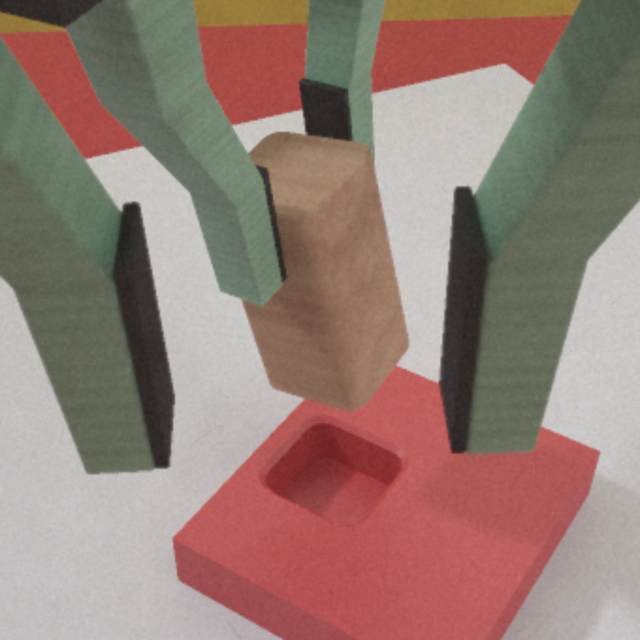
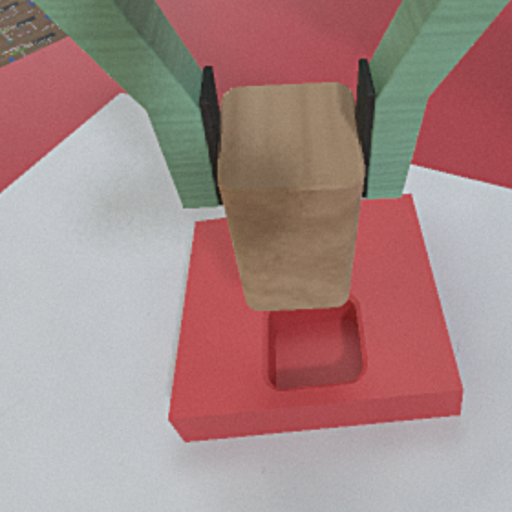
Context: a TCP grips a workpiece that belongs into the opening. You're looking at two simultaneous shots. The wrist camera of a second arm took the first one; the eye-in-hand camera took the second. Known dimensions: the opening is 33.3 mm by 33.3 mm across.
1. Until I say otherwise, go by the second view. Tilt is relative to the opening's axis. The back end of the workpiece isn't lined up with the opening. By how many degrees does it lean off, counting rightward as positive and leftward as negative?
+5°
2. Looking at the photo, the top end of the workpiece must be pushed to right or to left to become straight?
left
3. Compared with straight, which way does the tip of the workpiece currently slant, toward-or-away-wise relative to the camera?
Away from the camera
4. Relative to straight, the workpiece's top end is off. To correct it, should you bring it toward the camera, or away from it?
away
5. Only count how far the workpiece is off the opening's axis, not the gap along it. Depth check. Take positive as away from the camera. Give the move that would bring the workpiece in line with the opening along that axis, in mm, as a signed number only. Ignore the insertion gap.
-1
